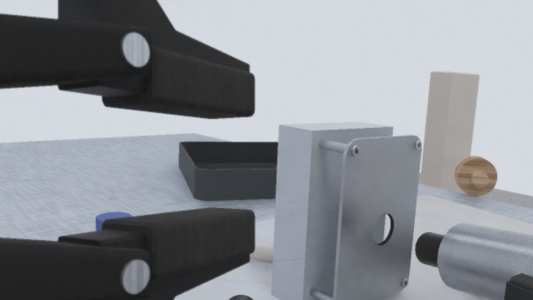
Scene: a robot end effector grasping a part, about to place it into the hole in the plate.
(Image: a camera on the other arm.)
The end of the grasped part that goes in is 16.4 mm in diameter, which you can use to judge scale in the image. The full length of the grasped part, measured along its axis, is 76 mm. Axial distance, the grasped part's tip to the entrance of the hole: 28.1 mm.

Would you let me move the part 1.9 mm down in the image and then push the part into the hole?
No. That move goes the wrong way. Swing the part's back end 3.9° down in the image and 13.7° away from the camera, pivoting on its leading end. Shift the part 1.9 mm up in the image. Then push it straight in.
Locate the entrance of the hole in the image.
(383, 229)
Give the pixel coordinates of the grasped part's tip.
(426, 247)
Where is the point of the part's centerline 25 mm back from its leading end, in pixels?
(465, 257)
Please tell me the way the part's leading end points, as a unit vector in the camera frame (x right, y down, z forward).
[-0.52, -0.03, 0.85]
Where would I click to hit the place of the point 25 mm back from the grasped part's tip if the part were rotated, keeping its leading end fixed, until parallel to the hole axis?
(471, 263)
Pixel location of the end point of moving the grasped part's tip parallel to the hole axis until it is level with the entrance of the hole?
(382, 232)
